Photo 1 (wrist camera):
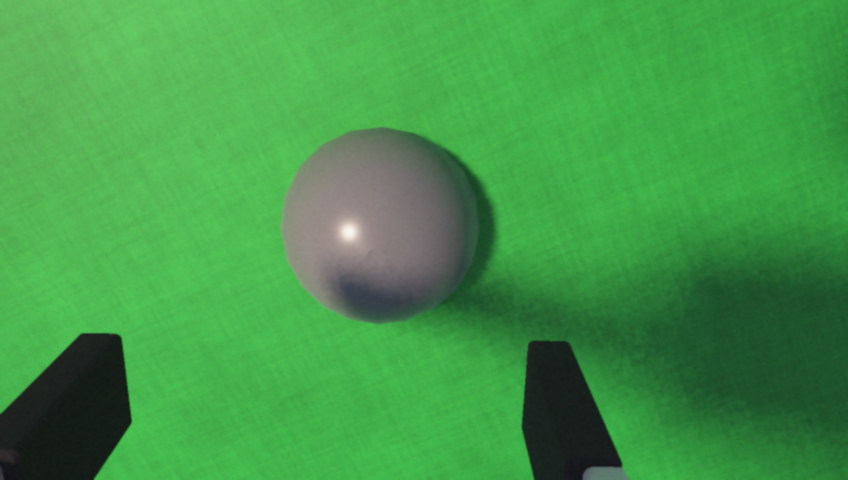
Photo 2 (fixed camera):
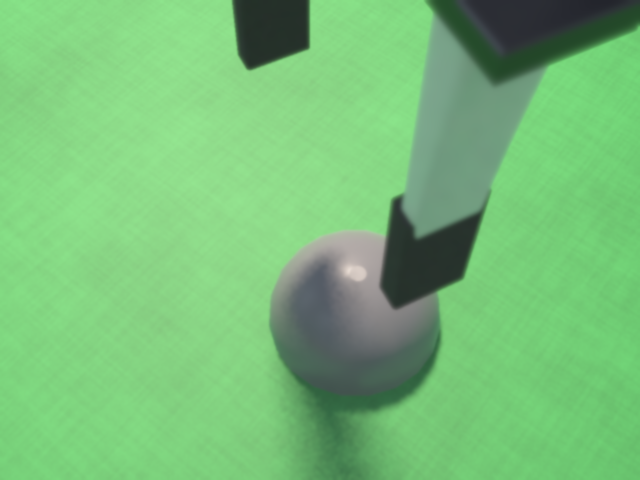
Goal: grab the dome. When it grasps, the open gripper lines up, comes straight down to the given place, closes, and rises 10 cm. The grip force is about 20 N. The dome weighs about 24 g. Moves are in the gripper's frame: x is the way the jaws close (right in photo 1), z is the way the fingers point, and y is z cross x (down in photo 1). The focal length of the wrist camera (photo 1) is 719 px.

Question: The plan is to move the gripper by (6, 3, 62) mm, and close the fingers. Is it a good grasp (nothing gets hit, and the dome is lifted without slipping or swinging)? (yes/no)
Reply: no
